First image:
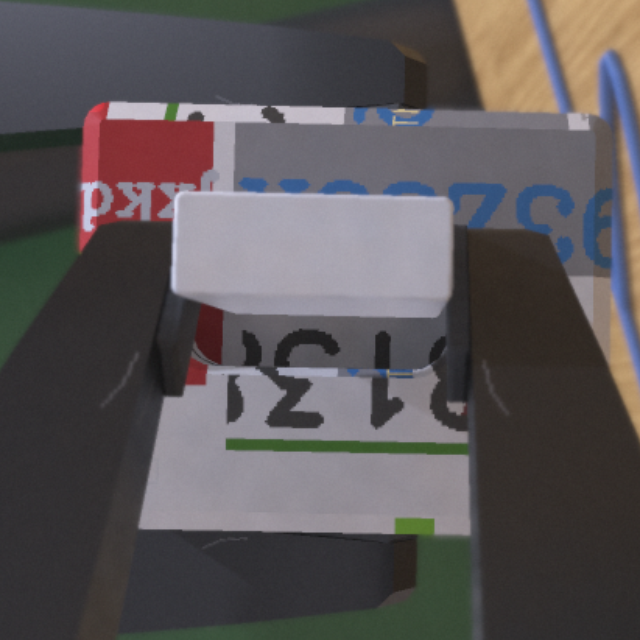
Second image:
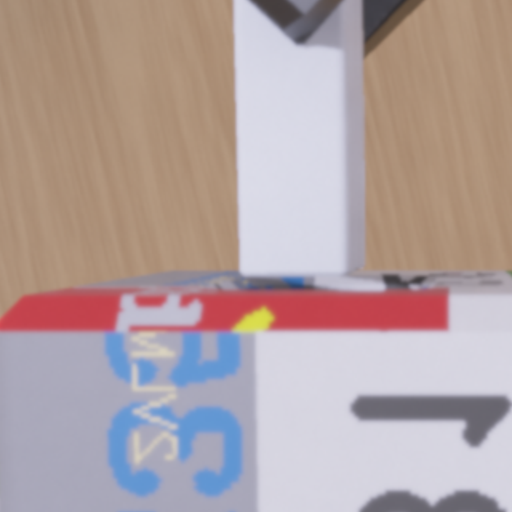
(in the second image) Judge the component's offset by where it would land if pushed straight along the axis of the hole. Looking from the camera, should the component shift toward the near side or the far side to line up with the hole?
Near side

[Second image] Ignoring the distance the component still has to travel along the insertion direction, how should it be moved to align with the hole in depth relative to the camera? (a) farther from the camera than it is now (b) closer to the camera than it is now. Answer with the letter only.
b

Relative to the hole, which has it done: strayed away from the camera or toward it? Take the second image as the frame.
away

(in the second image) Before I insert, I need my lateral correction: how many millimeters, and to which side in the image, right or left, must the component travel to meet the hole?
1 mm, right
